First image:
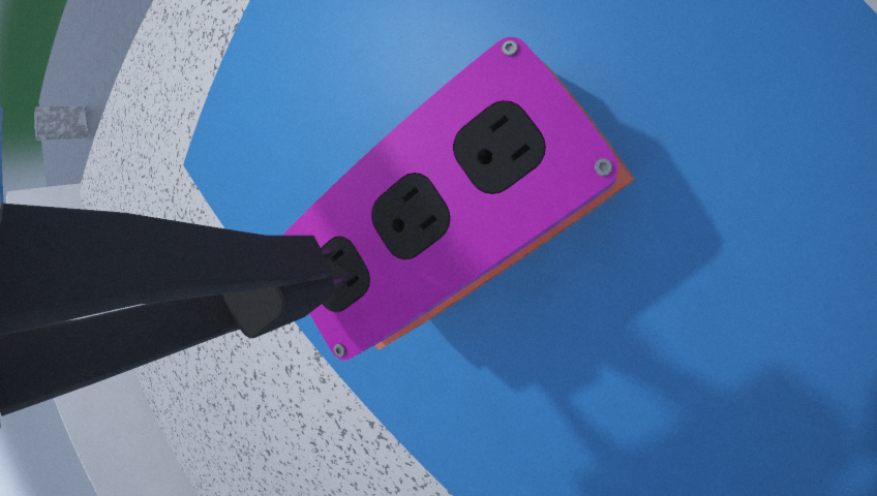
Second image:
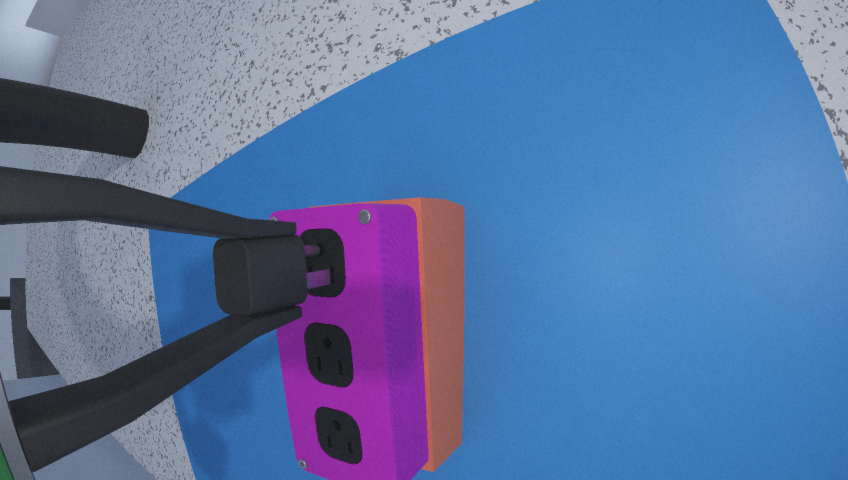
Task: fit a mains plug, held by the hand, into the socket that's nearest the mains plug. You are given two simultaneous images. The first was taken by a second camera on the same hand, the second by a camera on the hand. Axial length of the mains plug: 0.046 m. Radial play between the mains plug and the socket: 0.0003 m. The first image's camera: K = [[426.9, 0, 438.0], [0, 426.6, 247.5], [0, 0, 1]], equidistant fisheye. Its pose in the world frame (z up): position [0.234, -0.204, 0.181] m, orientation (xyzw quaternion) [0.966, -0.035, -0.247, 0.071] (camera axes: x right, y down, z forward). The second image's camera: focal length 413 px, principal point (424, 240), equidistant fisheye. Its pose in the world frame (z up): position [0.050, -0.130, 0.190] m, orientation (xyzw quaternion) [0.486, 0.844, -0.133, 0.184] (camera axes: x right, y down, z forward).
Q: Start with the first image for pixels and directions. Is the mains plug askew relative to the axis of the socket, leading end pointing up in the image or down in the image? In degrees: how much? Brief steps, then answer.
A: Leading end at (330, 273)
30 mm back along its center line: (282, 288)
If it were straight, that would be at (280, 285)
The difference has a component of 3.4 px down in the image
At about 2.79 px/mm, that's 3.4 / 2.79 = 1.2 mm
Its rear end leans asin(1.2 / 30) = 2° that way, so its leading end points up in the image
Answer: 2° up

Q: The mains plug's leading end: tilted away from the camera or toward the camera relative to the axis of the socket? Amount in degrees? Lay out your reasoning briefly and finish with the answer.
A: If it were straight, the mains plug would be seen about 39° from end-on
It's seen about 38° from end-on
Its rear end leans 39 - 38 = 1° toward the camera, so its leading end points away from the camera
Answer: 1° away
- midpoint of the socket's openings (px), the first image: (336, 275)
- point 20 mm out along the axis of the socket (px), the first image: (306, 282)
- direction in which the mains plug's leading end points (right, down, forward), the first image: [0.37, -0.13, 0.92]
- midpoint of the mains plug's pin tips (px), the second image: (317, 263)
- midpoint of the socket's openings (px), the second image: (319, 263)
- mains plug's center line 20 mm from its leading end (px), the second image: (283, 269)
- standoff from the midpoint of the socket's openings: 3.3 mm
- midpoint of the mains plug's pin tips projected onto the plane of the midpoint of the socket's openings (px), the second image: (322, 263)
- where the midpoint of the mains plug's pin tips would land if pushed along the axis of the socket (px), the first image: (335, 272)

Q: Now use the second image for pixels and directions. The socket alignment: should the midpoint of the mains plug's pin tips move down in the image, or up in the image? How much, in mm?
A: 0.2 mm up
